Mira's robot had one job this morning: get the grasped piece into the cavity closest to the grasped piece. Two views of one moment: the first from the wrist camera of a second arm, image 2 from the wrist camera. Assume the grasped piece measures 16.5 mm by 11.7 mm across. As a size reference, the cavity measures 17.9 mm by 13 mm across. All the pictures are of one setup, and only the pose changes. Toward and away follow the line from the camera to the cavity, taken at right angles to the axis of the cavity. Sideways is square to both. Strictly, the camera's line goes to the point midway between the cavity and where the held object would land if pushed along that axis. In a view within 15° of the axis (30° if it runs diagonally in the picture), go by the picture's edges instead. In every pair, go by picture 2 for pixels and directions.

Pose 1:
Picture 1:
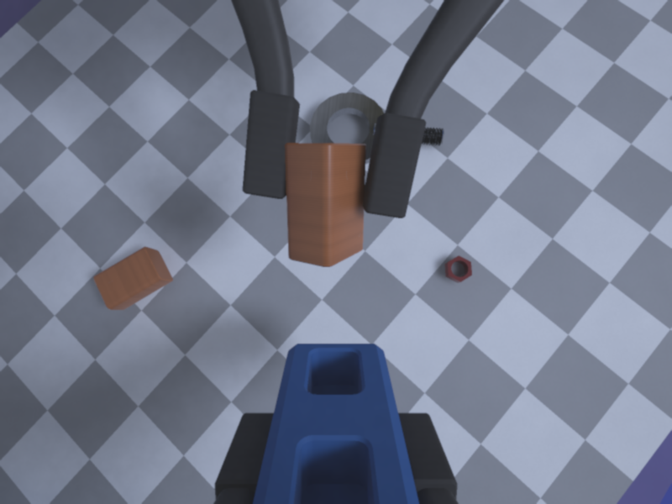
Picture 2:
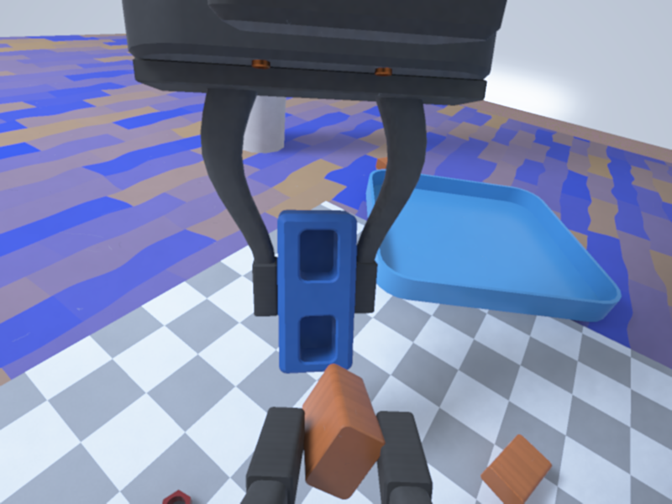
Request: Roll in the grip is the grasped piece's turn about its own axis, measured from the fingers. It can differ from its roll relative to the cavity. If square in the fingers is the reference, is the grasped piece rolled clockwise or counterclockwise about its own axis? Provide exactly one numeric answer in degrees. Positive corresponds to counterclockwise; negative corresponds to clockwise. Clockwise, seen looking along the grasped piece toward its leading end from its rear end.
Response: -32
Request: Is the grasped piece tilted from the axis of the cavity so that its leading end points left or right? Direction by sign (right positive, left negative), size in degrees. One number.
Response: 0
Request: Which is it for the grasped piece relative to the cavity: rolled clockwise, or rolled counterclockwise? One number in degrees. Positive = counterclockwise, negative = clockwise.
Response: -32

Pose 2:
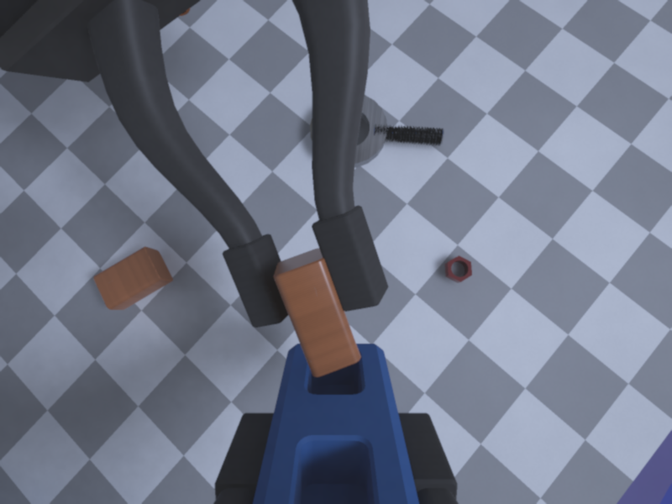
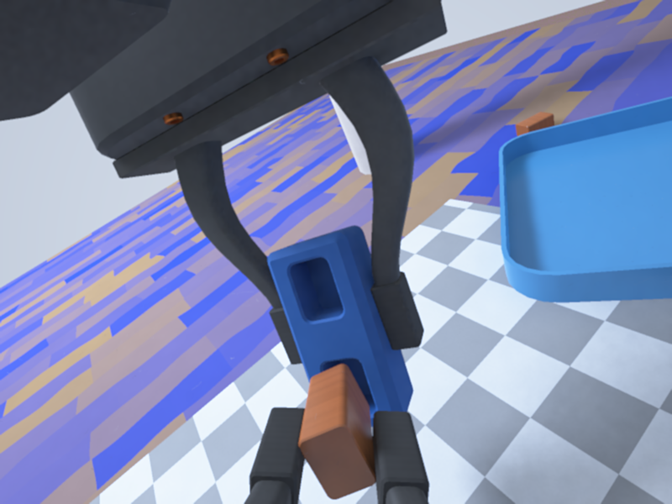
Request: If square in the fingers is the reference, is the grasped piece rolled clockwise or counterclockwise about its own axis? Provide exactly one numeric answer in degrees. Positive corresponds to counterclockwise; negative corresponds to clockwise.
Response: 28
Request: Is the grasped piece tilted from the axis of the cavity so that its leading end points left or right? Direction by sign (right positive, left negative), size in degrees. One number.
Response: -17
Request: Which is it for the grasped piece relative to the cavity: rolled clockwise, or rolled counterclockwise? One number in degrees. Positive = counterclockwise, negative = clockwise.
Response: 7
